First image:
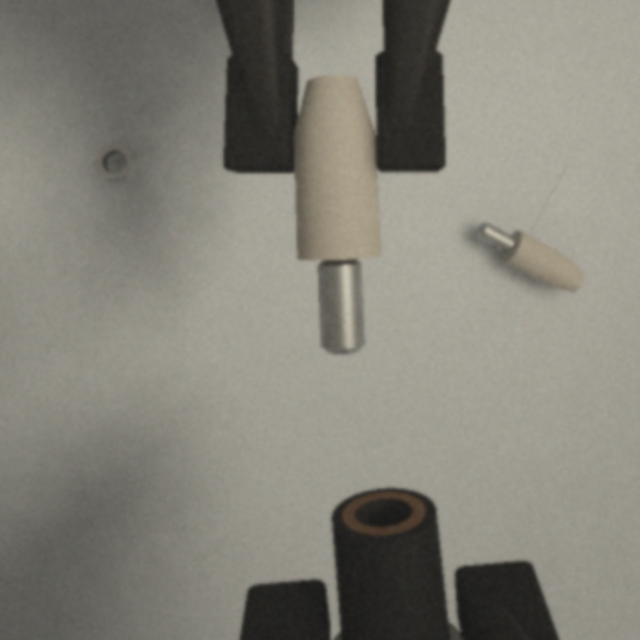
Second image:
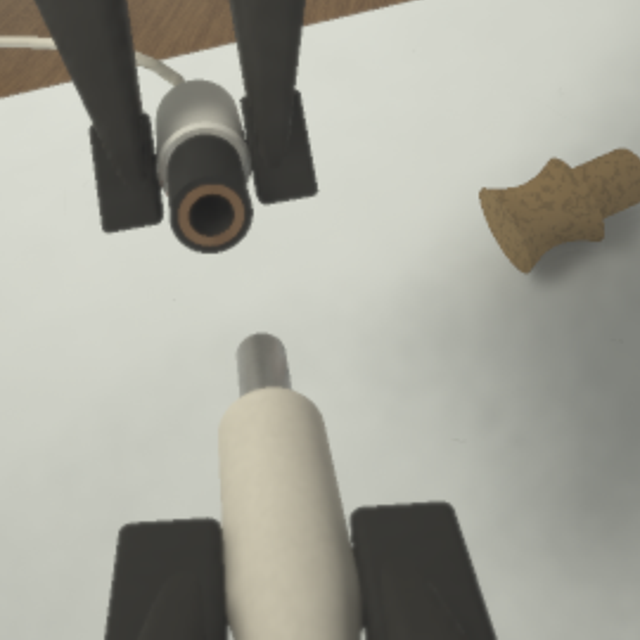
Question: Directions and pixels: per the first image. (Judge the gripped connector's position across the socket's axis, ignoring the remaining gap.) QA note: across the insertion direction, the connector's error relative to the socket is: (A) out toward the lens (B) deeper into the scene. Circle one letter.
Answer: B

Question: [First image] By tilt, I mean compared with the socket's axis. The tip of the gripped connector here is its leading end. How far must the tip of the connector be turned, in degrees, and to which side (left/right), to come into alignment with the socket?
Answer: 2.8 degrees, right

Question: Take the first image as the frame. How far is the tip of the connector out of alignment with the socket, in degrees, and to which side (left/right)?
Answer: 2.8 degrees, left

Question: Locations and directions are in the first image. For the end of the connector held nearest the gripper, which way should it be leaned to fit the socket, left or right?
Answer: left

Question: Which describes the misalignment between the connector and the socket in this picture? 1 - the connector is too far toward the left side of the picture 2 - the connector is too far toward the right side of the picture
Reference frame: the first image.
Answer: 1

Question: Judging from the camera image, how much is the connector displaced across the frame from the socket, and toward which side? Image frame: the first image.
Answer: 2.9 mm toward the left

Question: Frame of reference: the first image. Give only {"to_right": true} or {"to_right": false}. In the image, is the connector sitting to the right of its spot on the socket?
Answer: {"to_right": false}
